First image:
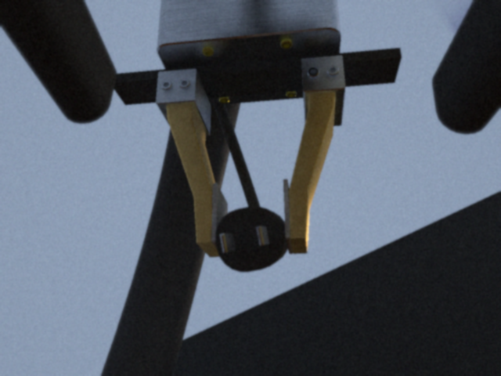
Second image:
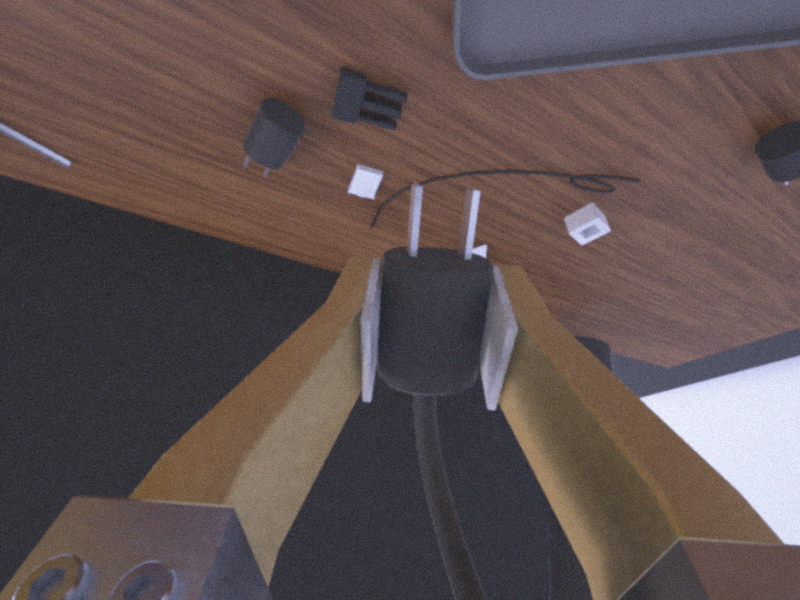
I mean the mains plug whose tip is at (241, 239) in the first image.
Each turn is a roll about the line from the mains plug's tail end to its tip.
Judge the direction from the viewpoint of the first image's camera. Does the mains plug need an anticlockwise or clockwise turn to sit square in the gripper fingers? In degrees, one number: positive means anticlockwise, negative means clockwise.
-8

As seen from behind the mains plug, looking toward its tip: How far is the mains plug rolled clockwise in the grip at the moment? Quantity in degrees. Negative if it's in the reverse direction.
8

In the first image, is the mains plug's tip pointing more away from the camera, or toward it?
toward

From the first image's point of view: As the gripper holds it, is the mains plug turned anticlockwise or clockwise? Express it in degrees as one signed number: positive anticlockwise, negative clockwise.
8

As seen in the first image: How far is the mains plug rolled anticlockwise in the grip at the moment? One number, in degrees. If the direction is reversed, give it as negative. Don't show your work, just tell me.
8
